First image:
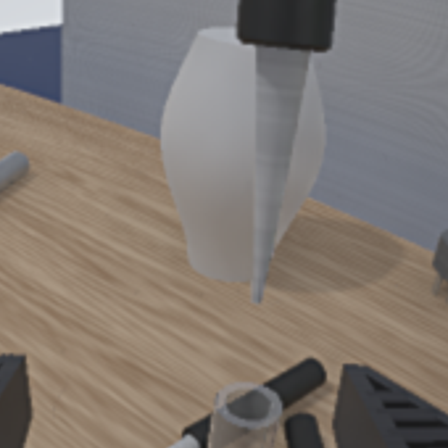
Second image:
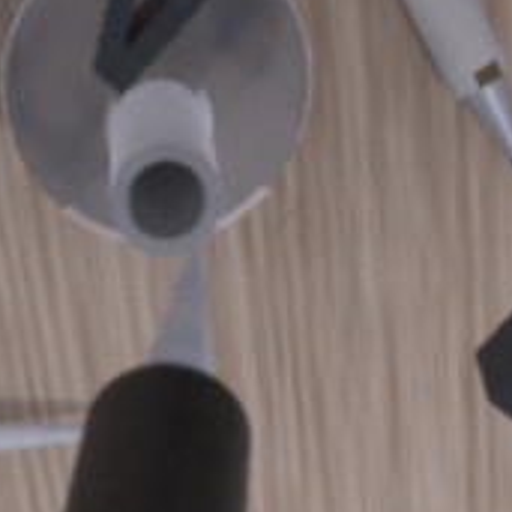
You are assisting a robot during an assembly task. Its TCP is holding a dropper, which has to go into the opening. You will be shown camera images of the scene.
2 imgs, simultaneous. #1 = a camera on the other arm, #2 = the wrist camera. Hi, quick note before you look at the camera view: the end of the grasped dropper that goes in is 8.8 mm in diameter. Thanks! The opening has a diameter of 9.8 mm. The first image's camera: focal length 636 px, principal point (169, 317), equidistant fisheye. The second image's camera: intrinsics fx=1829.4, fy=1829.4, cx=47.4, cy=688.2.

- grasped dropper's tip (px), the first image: (256, 301)
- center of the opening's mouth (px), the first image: (248, 404)
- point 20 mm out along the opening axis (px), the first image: (263, 324)
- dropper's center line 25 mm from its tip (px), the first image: (272, 164)
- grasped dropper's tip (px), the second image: (195, 254)
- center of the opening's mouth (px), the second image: (166, 200)
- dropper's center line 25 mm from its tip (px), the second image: (180, 347)
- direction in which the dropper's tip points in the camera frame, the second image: [0.12, -0.57, 0.82]
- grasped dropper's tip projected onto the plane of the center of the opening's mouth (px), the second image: (187, 201)
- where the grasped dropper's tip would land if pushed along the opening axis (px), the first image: (238, 408)
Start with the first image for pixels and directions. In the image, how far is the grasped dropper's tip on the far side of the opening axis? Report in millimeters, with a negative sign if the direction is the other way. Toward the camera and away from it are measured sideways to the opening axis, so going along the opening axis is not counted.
-1.9
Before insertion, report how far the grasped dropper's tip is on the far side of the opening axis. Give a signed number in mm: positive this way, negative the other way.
-1.9
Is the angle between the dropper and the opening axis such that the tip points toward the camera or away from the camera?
toward
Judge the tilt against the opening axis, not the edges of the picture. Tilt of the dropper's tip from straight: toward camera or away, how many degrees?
Toward, 8.4°
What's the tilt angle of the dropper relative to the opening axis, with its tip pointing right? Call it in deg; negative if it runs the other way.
2.0
